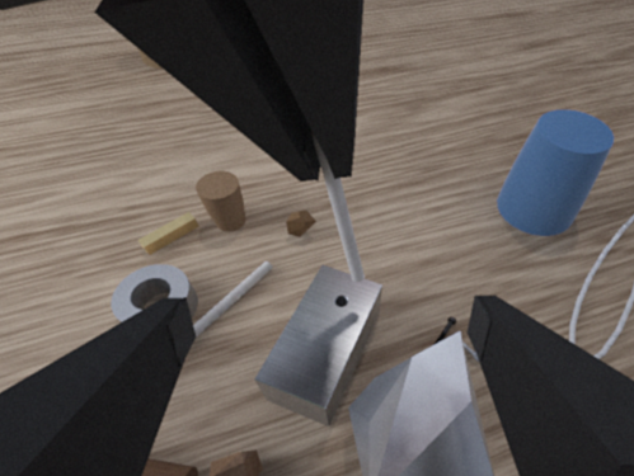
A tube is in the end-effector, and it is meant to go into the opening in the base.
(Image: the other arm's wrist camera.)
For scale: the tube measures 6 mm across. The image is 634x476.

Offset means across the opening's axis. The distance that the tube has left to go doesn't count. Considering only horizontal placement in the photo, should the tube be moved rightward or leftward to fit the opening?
It should be moved leftward.
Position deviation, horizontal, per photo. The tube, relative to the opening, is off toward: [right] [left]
Right
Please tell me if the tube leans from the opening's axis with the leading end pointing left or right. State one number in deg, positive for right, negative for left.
11
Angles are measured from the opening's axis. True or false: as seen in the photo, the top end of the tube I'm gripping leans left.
True
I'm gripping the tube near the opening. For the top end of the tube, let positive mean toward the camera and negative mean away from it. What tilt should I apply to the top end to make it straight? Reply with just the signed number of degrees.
11
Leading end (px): (358, 277)
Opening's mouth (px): (341, 301)
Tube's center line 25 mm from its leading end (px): (347, 236)
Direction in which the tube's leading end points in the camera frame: [0.17, 0.69, 0.70]
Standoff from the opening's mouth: 22 mm
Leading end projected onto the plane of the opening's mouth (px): (358, 301)
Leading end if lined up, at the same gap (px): (340, 276)
